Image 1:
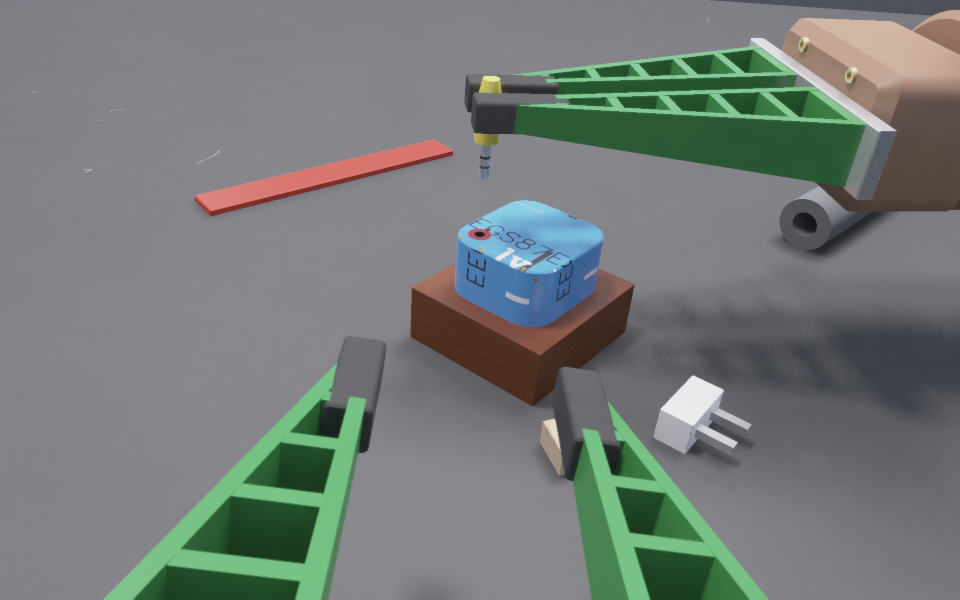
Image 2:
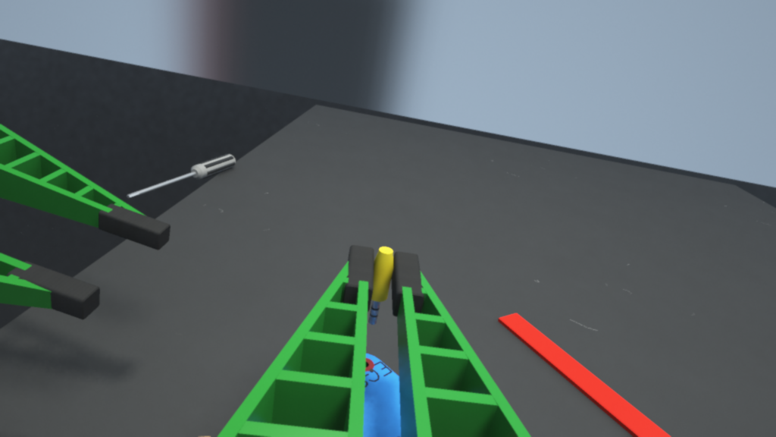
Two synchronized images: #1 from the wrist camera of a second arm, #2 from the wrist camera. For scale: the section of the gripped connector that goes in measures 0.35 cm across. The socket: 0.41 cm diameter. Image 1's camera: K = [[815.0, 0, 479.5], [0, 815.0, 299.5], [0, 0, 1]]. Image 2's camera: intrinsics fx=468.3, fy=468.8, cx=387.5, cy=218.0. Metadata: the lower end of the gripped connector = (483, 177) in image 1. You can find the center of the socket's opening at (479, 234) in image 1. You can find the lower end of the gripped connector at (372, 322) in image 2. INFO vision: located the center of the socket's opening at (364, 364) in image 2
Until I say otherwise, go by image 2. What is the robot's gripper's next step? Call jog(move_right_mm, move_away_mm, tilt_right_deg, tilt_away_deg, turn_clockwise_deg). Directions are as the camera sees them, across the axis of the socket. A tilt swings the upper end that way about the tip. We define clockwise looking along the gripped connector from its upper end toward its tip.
jog(0.0, -0.2, 0, 0, 0)
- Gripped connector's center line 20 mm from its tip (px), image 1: (487, 124)
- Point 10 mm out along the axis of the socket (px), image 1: (481, 210)
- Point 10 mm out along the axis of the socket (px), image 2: (367, 346)
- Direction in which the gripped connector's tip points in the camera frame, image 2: [-0.17, 0.90, 0.40]
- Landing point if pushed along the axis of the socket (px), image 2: (364, 364)
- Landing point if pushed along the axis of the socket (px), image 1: (479, 234)
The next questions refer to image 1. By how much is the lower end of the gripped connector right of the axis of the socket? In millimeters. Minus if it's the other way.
0
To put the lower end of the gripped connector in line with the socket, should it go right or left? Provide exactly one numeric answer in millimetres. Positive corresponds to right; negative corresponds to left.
0
